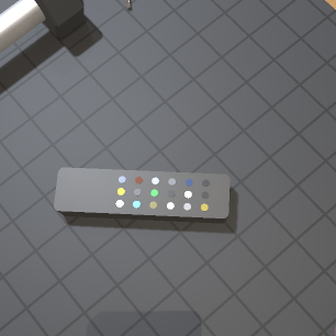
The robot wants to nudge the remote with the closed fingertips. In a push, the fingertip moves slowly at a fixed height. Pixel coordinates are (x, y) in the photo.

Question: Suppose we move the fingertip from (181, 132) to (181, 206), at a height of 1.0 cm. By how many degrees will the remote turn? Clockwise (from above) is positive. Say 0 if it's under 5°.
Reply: 24
